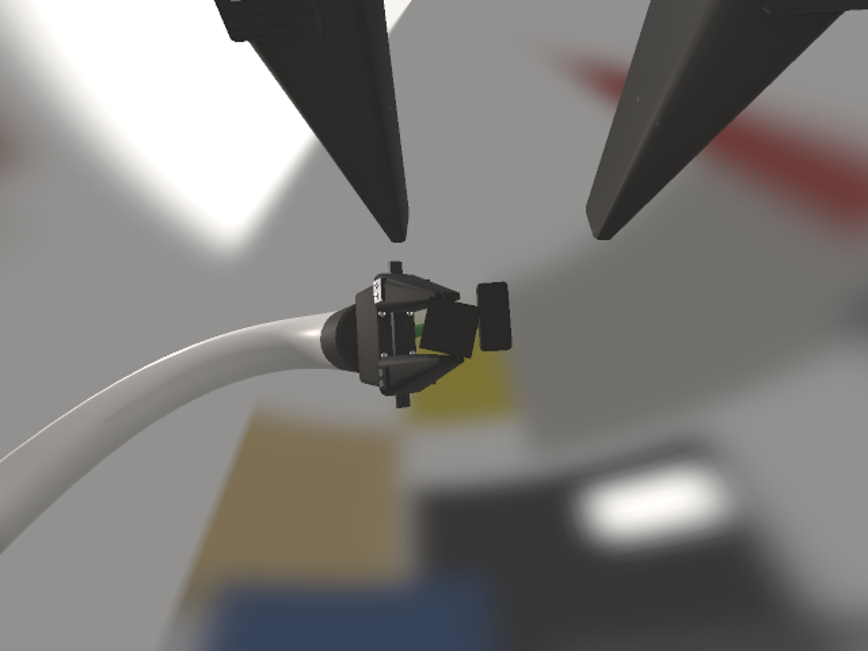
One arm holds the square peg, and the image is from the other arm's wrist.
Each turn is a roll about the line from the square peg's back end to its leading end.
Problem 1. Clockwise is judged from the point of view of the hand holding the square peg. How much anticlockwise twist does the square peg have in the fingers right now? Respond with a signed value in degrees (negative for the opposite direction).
15

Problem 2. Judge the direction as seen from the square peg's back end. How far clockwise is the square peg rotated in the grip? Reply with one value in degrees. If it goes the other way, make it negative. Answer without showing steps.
-15
